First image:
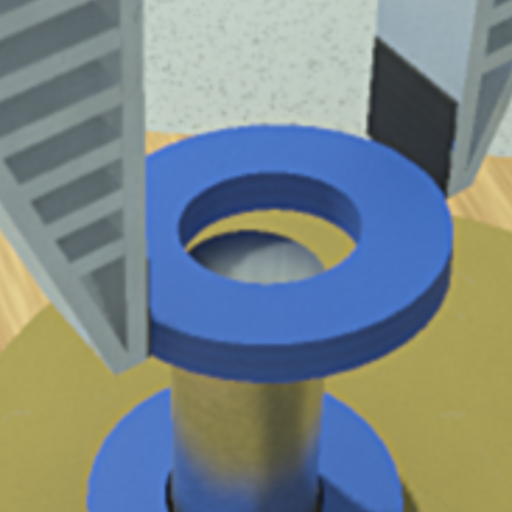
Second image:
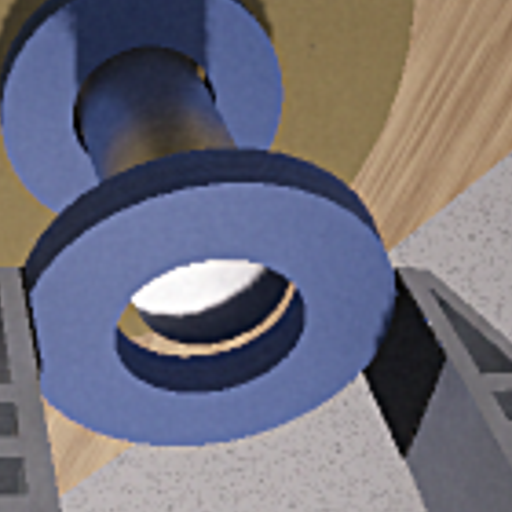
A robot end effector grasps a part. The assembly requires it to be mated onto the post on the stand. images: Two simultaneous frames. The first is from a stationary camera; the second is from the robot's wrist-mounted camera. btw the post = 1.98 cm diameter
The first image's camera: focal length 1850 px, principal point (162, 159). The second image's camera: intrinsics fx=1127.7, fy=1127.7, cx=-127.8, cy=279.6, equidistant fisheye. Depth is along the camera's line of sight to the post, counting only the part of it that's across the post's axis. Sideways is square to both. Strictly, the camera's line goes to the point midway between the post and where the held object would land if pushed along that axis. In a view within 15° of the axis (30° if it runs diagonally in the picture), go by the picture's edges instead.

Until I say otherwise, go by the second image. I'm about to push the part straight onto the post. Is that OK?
Not yet. Swing the part's back end 6° right and 6° closer to the camera, pivoting on its leading end. Move the part 2 mm right and 2 mm farther from the camera. Then guide it straight on.
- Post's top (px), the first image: (250, 287)
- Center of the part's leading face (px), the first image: (270, 264)
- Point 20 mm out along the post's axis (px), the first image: (253, 168)
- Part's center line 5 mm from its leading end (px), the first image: (269, 231)
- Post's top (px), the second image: (214, 282)
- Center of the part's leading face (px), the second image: (203, 293)
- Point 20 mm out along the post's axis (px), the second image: (257, 396)
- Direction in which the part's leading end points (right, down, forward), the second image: [0.05, -0.71, 0.70]
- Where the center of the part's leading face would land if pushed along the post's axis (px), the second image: (196, 275)
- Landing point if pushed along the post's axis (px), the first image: (270, 283)
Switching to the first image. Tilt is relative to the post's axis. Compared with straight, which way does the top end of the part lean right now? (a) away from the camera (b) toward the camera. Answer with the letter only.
a
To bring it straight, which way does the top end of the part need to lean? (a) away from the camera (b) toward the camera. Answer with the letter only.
b
